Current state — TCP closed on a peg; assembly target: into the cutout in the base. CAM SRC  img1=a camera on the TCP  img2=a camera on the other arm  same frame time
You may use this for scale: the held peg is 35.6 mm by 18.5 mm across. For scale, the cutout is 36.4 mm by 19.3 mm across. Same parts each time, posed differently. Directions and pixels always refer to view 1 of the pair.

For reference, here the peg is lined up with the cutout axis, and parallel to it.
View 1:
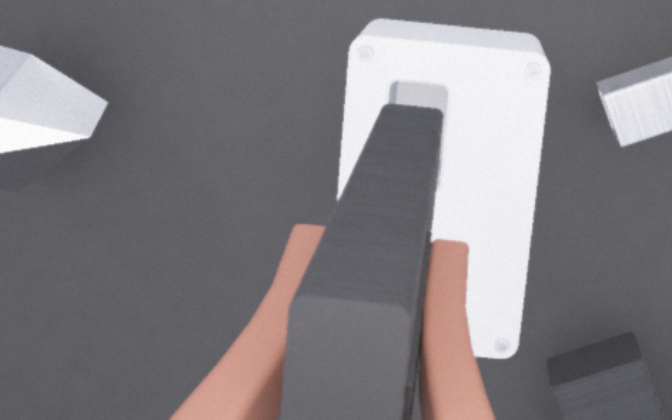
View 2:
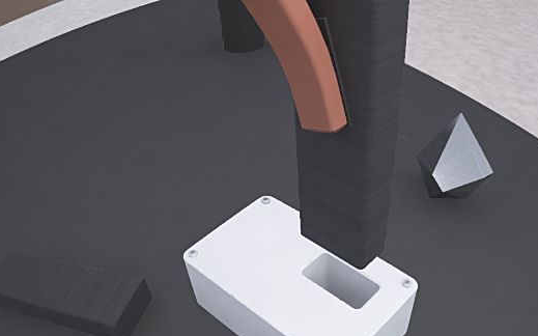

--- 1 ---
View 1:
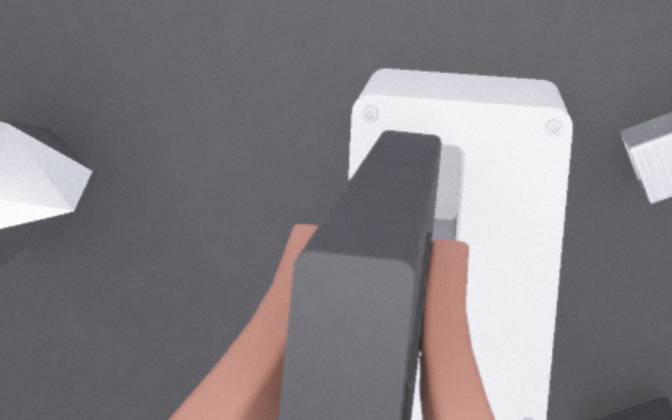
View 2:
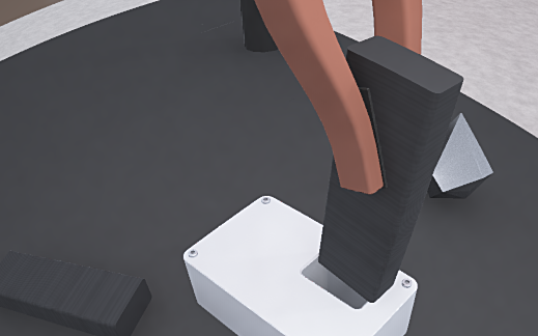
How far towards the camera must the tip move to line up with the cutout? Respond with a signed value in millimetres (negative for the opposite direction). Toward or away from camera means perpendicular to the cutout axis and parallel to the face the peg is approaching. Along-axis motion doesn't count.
-3.6
